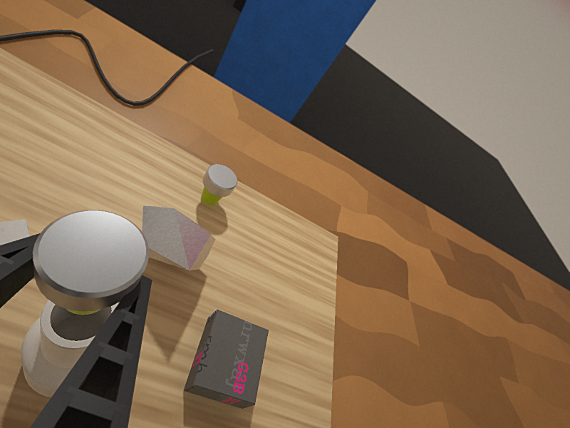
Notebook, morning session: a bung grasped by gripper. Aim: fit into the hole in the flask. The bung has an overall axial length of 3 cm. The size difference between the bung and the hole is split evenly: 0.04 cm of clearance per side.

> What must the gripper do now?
It's lined up and straight, so slide it straight in.
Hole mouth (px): (82,314)
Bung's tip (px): (87,293)
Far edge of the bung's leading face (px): (91,273)
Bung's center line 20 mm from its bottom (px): (93,266)
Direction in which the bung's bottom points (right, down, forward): [-0.51, 0.54, 0.66]
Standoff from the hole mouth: 0.0210 m
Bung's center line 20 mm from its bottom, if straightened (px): (93,266)
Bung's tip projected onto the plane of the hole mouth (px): (81,314)
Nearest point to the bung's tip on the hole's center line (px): (87,292)
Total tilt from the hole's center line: 0 degrees
